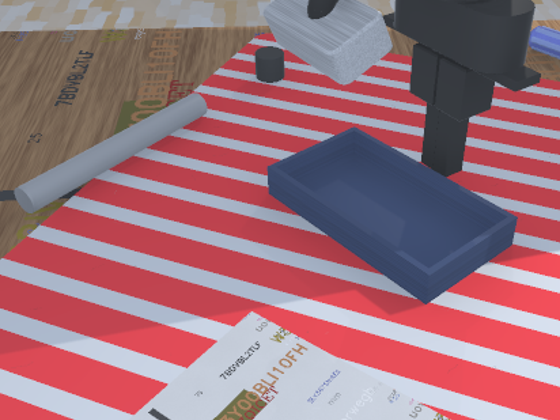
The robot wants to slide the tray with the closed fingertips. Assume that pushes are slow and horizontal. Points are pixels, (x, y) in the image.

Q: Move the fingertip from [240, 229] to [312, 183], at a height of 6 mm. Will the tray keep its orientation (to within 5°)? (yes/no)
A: no
